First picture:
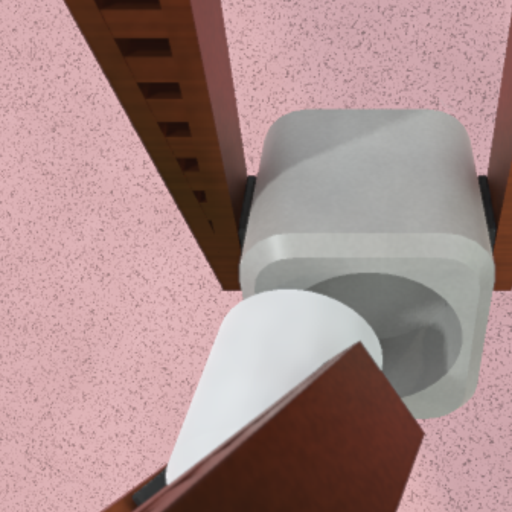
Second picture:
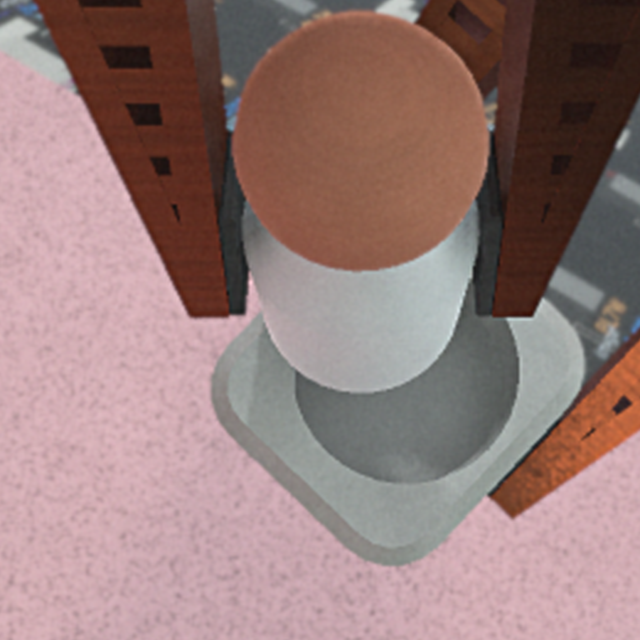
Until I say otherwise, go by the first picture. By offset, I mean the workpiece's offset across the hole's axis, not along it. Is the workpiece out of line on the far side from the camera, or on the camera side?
On the camera side, 2 mm.
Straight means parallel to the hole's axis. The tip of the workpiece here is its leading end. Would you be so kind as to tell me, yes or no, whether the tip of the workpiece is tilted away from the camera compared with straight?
Yes
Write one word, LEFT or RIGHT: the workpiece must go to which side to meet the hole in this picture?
RIGHT
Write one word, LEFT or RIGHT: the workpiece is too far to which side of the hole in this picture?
LEFT
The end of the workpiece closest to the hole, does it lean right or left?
It leans right.
